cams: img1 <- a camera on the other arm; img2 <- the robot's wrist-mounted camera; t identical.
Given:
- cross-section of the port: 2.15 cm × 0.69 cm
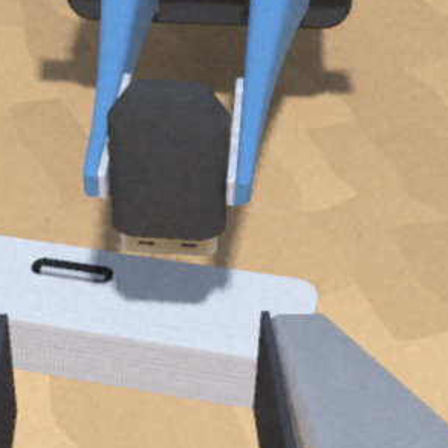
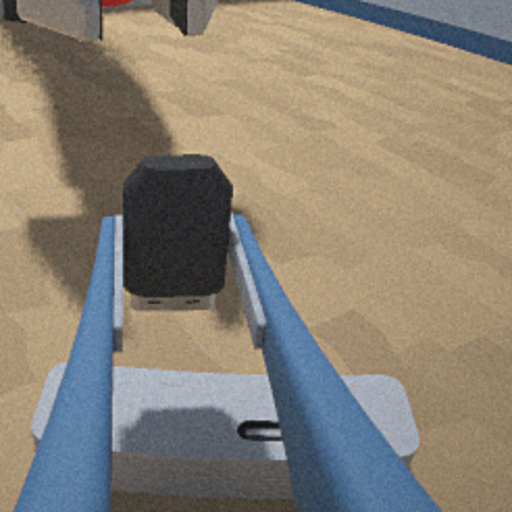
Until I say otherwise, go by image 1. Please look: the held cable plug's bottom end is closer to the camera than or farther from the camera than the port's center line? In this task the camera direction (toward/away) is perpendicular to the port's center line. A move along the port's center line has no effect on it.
closer
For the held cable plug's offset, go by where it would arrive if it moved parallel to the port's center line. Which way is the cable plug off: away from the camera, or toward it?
toward
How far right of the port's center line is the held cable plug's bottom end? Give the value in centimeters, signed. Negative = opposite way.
2.28
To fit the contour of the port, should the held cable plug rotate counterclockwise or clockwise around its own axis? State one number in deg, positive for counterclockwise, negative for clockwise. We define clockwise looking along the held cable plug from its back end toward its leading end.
-8
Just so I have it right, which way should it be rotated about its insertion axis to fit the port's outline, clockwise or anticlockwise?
Clockwise
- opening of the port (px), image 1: x=72, y=270
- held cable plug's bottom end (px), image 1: x=169, y=246
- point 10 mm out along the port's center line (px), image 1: x=69, y=239
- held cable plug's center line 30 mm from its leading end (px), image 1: x=168, y=127
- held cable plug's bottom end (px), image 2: x=172, y=303
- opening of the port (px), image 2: x=280, y=430
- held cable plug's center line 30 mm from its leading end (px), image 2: x=177, y=196
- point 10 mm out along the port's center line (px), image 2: x=286, y=404
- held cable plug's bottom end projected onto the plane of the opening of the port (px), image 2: x=167, y=379
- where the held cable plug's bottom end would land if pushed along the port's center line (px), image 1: x=169, y=333
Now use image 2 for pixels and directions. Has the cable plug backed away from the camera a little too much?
Yes
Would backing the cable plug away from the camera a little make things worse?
Yes
